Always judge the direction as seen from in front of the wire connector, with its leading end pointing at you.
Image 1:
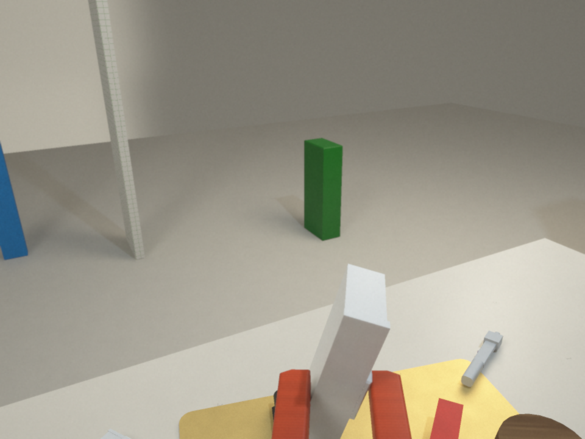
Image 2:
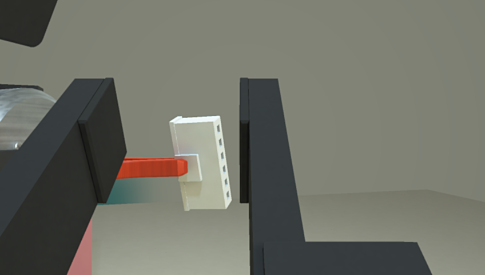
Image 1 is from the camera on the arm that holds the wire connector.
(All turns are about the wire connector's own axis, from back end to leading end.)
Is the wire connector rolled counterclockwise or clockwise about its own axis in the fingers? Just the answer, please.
Counterclockwise

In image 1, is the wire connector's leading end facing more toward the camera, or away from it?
Away
